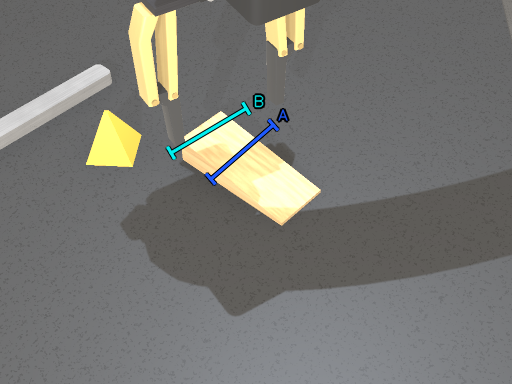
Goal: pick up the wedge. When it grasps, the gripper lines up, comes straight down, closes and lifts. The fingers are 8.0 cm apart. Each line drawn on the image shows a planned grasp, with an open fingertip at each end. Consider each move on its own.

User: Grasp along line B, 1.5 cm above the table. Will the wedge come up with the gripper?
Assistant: Yes.

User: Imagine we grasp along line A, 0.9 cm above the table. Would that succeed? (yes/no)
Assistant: yes
